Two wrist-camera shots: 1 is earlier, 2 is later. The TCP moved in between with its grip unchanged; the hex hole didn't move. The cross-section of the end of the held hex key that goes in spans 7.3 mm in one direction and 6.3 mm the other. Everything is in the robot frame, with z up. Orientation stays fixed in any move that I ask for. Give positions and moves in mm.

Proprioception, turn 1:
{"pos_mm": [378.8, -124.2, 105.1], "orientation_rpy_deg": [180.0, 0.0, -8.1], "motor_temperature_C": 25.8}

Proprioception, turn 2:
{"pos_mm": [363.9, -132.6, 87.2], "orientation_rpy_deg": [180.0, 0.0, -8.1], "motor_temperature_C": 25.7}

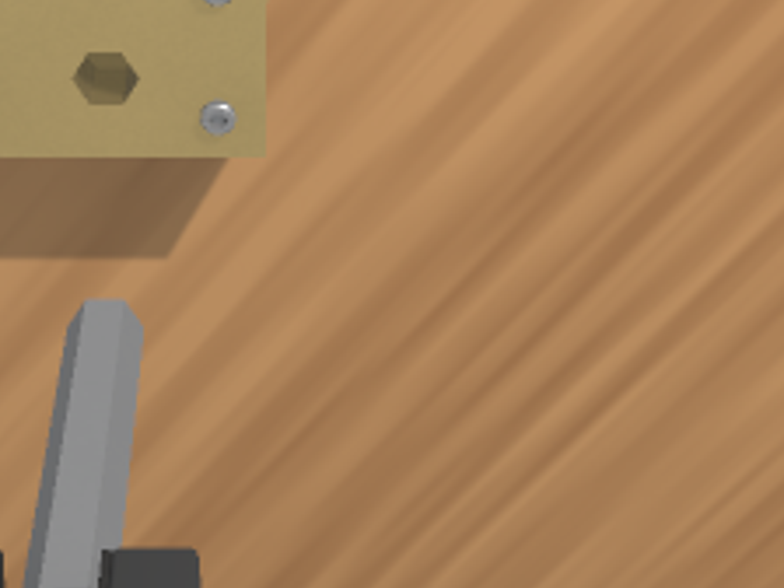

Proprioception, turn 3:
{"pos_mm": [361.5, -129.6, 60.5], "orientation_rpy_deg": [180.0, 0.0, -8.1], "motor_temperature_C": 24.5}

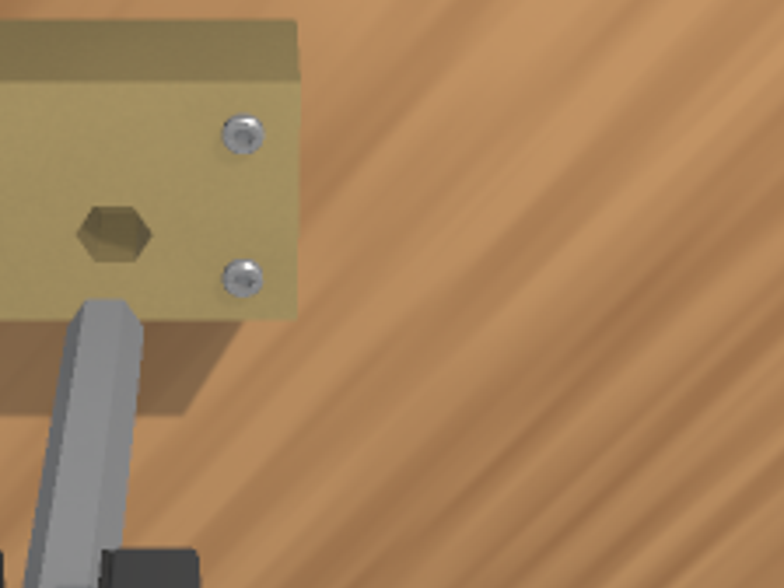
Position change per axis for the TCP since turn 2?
[-2.4, 3.0, -26.7]
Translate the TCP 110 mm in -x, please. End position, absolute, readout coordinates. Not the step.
[251.5, -129.6, 60.5]
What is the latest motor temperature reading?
24.5 C
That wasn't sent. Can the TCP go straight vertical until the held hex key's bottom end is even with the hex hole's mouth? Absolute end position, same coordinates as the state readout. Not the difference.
[361.5, -129.6, 51.0]
